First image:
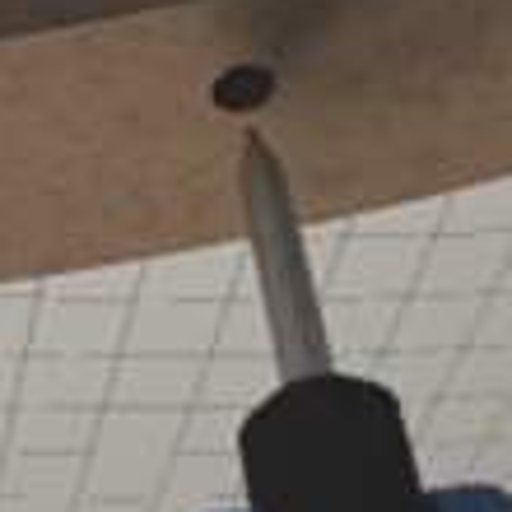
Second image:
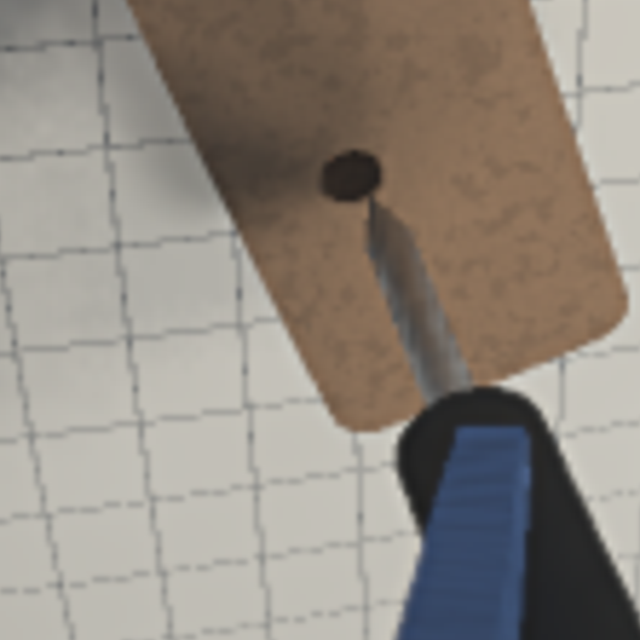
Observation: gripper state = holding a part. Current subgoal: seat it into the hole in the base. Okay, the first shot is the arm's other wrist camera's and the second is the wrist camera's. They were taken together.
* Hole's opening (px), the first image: (243, 90)
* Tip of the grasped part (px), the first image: (249, 127)
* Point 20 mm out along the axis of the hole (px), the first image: (287, 270)
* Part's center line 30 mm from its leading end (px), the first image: (319, 425)
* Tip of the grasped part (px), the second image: (372, 199)
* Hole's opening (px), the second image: (352, 179)
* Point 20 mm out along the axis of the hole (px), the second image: (409, 330)
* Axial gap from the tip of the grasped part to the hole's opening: 3.4 mm
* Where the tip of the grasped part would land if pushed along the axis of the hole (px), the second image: (364, 176)
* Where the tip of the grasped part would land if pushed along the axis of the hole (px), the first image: (242, 99)
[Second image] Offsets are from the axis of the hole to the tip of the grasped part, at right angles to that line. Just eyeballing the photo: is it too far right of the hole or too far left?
It's too far right.
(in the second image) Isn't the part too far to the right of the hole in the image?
Yes
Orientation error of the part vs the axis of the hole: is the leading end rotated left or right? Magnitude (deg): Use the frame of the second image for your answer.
0 degrees
